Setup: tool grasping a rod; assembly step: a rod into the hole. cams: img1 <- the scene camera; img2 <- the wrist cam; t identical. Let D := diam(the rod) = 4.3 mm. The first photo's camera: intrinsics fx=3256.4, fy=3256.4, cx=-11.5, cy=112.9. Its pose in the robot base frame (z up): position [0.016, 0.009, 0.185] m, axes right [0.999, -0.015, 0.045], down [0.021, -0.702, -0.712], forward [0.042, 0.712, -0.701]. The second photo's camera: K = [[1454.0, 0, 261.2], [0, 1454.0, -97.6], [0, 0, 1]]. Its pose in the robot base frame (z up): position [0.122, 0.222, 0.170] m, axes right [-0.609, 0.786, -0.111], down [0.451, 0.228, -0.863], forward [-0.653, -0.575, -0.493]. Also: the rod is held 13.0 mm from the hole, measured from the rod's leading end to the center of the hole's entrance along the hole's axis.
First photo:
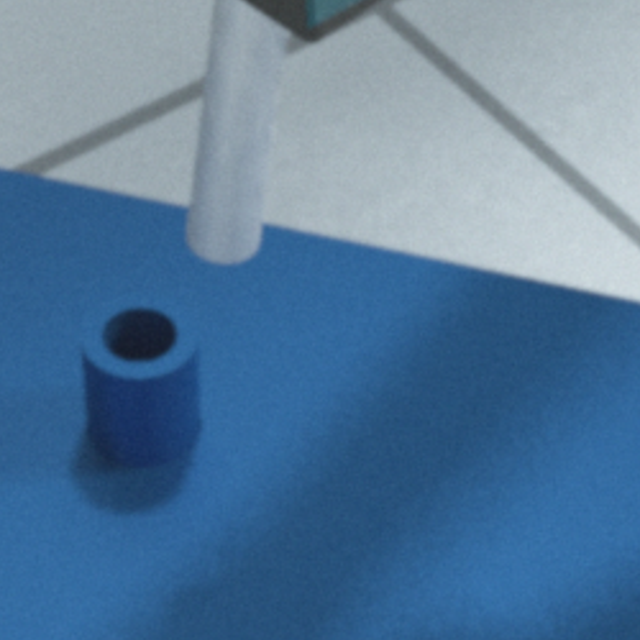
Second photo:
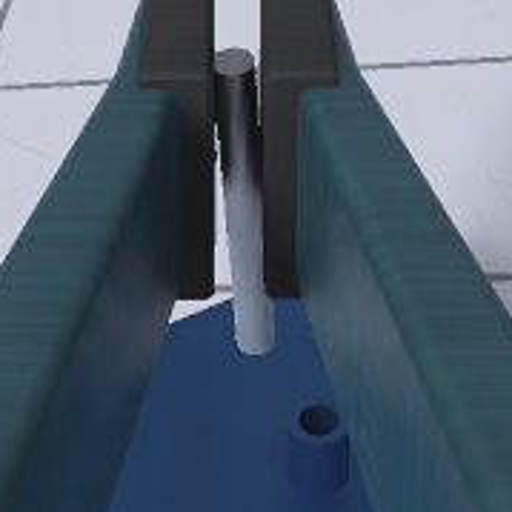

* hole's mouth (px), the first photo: [139, 335]
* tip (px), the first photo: [222, 238]
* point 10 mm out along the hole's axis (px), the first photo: [134, 219]
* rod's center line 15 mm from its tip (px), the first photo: [248, 38]
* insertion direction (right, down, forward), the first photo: [0.06, 0.74, 0.67]
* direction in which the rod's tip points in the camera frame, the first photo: [-0.05, 0.76, 0.64]
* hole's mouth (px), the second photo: [318, 420]
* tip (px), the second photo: [255, 340]
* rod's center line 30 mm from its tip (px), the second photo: [239, 137]
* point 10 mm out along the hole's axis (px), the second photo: [319, 354]
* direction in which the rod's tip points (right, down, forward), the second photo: [0.05, 0.84, 0.54]
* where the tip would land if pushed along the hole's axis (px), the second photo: [257, 426]
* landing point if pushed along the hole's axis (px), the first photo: [226, 390]
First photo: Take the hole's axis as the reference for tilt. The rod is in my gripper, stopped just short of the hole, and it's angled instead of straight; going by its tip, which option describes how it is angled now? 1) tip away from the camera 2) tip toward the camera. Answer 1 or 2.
2
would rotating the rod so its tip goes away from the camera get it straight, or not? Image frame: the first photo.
yes
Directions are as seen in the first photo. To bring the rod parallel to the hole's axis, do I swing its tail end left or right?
left
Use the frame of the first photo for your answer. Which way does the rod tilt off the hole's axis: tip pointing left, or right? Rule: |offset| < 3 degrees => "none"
left
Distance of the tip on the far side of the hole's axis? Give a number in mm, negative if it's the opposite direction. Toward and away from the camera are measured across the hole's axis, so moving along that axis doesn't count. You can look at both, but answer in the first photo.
-4.9
